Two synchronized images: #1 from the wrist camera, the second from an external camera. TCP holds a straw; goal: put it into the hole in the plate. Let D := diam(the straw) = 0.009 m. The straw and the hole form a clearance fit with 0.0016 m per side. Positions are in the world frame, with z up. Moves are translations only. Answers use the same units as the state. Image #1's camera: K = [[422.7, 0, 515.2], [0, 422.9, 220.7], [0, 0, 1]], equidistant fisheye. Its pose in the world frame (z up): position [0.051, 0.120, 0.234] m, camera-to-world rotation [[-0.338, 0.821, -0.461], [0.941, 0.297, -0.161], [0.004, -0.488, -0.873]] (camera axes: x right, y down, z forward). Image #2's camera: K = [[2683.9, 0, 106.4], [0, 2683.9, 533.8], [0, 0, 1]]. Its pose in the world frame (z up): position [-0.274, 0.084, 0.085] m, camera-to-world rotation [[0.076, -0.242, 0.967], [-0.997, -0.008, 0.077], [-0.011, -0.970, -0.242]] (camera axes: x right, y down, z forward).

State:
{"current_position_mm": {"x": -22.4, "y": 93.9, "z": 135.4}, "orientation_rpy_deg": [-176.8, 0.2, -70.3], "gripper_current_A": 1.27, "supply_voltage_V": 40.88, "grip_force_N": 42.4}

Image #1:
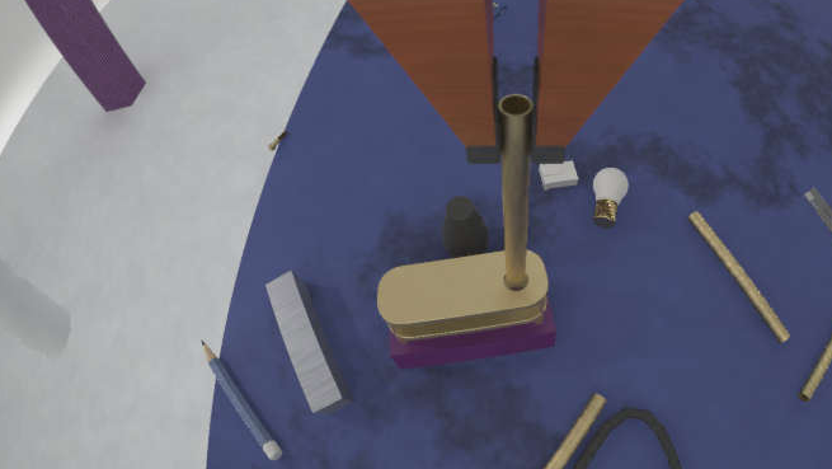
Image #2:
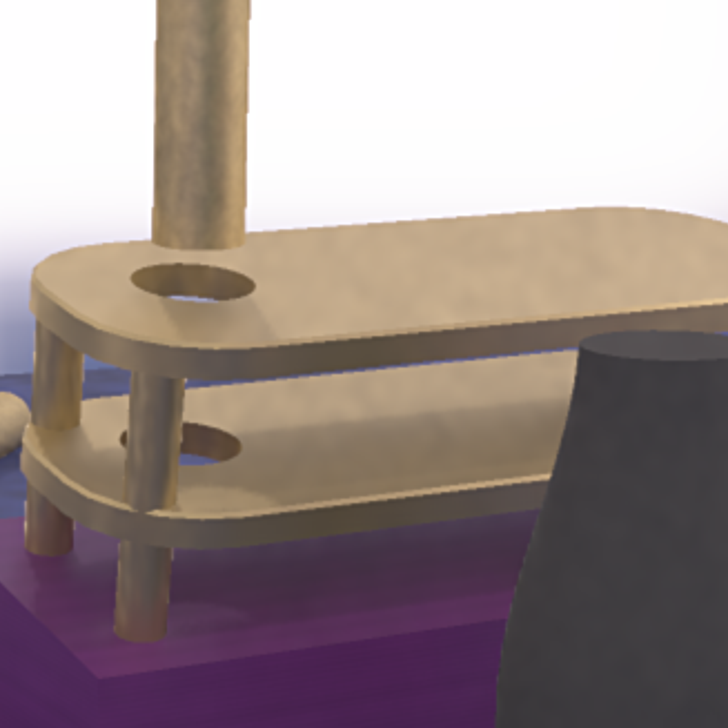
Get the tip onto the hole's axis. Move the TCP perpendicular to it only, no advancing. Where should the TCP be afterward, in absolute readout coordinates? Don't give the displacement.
{"x": -21.9, "y": 94.1, "z": 135.5}
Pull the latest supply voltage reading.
40.88 V
